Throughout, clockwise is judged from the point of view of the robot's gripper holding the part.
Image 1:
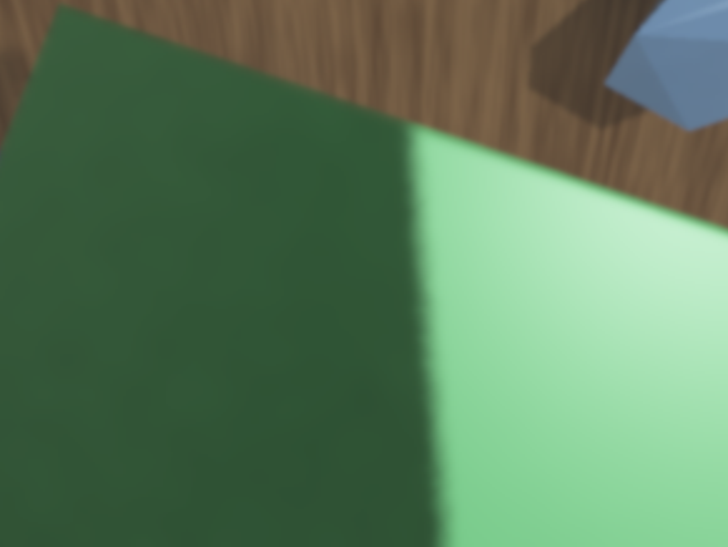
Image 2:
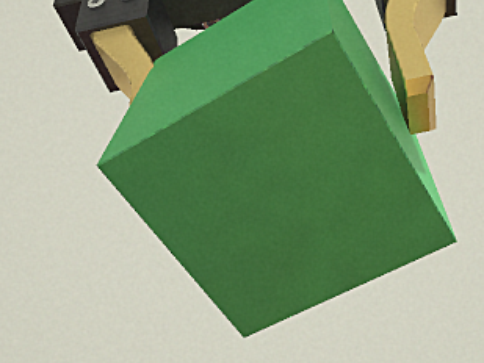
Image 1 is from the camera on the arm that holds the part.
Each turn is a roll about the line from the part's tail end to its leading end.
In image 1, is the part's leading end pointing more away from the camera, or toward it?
Away

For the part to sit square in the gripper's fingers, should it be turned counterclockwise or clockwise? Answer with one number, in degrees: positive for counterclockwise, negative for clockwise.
+18
